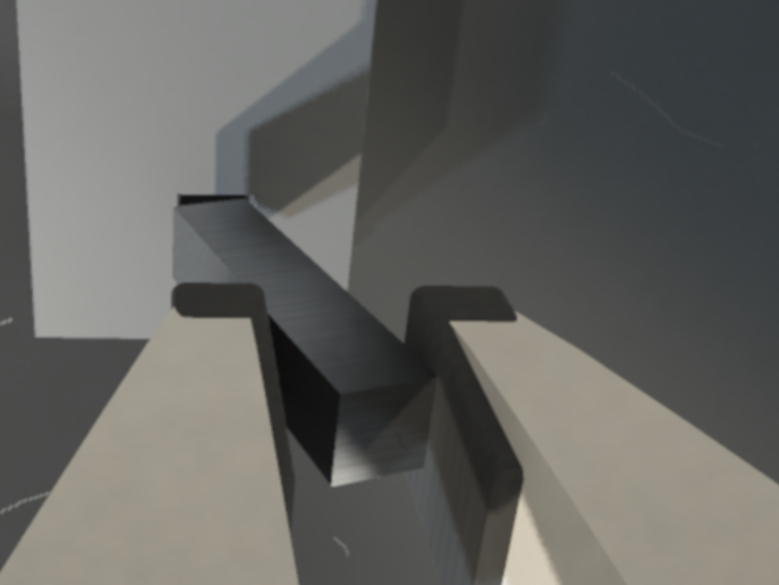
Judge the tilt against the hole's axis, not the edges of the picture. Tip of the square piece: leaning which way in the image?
Left
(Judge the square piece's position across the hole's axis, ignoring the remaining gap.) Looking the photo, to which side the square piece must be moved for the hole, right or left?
Right
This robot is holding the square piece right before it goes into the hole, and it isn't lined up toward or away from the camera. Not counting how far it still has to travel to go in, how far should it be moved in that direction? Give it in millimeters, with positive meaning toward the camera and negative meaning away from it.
-2.0 mm
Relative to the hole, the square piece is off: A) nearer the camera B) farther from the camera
A
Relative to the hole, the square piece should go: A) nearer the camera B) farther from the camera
B
